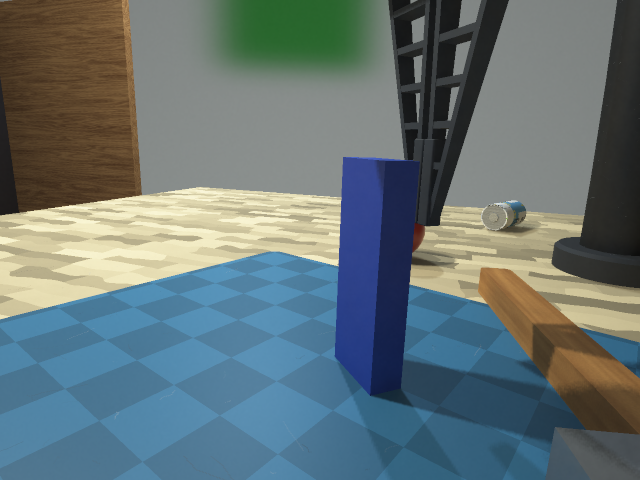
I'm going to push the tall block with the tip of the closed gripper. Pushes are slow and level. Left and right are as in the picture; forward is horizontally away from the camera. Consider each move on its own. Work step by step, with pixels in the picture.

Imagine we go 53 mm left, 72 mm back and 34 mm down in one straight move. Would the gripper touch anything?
Path of the gripper's tip: (423, 223) to (300, 368)
Height above the table: 64 mm to 30 mm
After 28 mm, a finger hits the tall block at (394, 163).
Answer: Yes.

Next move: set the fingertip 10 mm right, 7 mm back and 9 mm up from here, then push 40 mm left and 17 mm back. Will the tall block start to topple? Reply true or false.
Center of mass: (371, 271)
Path: (452, 207) to (366, 210)
The push is 73 mm up, and the edge of the base is 7 mm past the center of mass.
Tipping takes table friction over about 0.1, and most tables have more.
Answer: true
